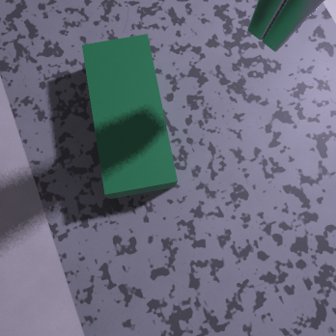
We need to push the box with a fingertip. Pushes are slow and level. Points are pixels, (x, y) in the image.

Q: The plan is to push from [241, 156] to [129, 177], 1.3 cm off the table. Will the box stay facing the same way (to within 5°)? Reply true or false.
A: false
